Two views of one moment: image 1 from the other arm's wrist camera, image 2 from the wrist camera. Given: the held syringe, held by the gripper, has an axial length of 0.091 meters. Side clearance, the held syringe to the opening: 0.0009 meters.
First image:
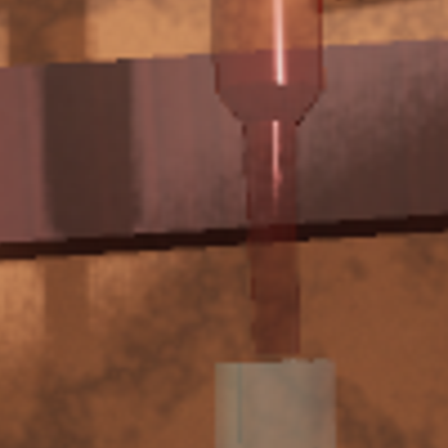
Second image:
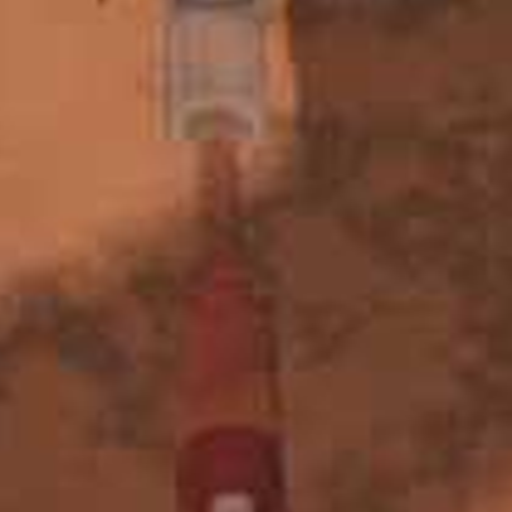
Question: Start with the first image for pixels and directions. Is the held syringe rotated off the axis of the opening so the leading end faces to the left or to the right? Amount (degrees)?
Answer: 1° right

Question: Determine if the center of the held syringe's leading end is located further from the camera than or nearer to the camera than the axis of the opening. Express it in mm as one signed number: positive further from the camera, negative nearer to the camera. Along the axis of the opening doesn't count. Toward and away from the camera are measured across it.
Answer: 2.4

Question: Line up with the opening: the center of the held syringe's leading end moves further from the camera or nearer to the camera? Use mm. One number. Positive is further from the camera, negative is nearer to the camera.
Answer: -2.4

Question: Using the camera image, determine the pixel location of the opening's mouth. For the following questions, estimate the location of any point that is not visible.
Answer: (275, 362)

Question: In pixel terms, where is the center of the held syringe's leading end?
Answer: (277, 354)

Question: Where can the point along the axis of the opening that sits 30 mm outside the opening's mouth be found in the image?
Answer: (268, 17)

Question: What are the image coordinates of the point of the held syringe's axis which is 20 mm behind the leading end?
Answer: (270, 129)

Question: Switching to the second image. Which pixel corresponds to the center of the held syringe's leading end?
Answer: (216, 152)

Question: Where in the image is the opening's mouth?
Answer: (217, 130)

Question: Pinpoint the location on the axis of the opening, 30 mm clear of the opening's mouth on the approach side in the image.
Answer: (223, 352)

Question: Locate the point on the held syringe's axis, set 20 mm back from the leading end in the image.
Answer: (222, 296)

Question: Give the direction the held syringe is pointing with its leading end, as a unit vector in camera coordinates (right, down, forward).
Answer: [-0.04, -0.80, 0.60]

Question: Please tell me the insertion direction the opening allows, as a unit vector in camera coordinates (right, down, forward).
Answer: [-0.03, -0.79, 0.61]

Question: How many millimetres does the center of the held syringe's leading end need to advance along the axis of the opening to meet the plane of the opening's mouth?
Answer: 0.7 mm

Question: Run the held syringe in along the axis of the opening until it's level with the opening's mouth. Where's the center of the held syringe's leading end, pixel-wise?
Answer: (216, 147)

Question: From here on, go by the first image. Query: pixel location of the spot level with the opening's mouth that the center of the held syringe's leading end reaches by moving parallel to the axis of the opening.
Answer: (277, 362)
